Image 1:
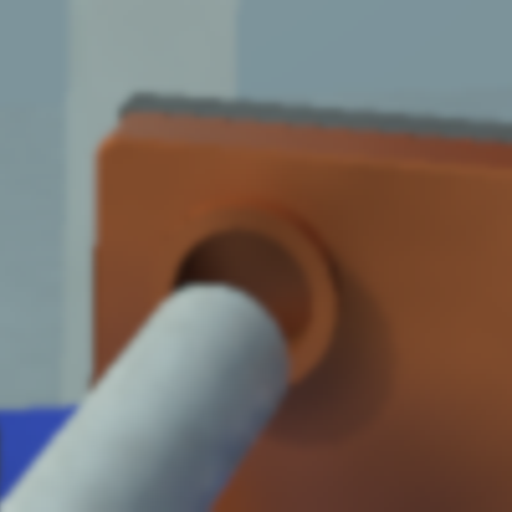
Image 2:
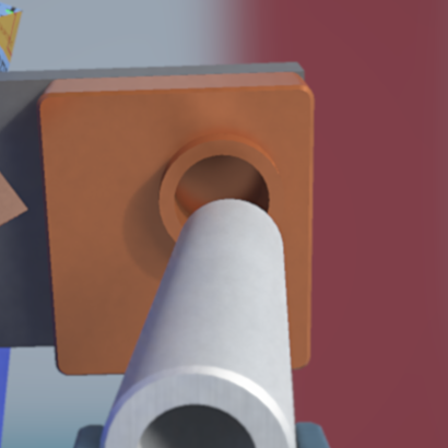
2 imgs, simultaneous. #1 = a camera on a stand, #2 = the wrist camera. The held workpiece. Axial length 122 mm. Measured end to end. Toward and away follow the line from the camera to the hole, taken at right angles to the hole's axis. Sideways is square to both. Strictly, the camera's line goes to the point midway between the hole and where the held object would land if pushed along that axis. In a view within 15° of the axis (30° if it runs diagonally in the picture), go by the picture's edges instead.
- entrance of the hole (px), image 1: [241, 300]
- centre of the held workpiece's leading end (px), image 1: [217, 358]
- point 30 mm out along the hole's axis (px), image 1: [216, 343]
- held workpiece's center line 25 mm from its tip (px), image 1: [179, 409]
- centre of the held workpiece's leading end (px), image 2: [229, 251]
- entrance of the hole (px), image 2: [221, 201]
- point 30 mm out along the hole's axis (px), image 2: [227, 233]
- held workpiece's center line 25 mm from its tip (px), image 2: [225, 276]
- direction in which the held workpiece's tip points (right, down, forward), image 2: [0.10, -0.22, 0.97]
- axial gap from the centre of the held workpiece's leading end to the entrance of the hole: 39 mm
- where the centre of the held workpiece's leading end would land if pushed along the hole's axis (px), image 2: [221, 206]
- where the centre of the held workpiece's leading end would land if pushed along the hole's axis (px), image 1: [250, 301]
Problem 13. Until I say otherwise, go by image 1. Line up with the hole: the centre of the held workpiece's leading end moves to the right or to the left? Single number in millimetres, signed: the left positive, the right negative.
1
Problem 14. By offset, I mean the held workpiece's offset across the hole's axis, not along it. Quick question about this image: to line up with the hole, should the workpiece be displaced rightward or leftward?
It should be displaced leftward.
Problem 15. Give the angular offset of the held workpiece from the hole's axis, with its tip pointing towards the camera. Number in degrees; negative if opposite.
7
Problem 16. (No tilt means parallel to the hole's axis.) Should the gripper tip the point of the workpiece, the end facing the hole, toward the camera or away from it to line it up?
Away from it
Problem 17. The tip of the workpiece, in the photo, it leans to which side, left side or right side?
right
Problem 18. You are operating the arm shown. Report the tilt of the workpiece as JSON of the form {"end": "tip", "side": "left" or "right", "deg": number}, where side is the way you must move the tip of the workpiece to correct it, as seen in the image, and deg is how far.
{"end": "tip", "side": "left", "deg": 3}
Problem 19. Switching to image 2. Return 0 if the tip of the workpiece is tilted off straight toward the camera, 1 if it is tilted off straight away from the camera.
1
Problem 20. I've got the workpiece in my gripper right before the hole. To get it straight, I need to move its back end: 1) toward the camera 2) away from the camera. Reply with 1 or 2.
2
